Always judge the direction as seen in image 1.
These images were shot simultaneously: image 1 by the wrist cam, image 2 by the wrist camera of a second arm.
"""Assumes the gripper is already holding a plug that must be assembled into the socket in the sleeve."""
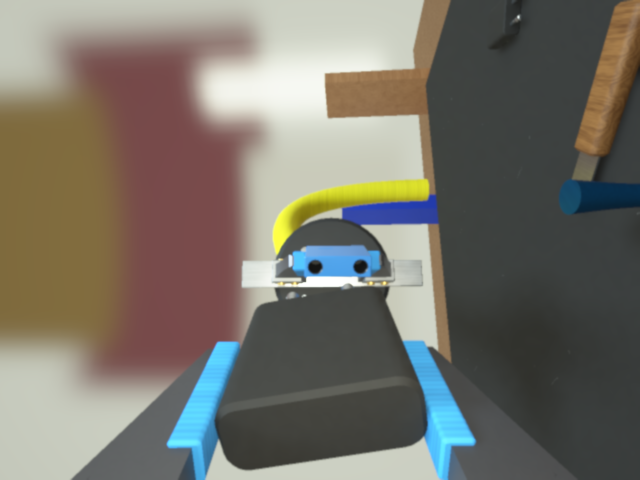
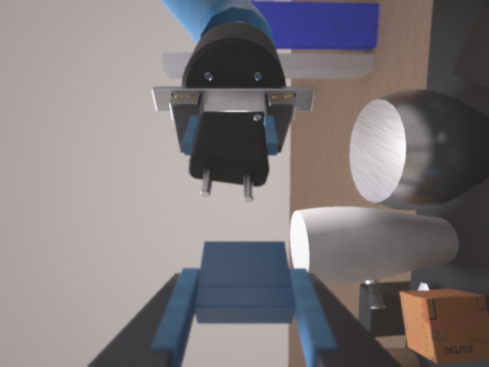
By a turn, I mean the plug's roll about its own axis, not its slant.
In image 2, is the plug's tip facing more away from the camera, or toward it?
toward
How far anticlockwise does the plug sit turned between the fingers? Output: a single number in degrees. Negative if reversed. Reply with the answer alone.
10
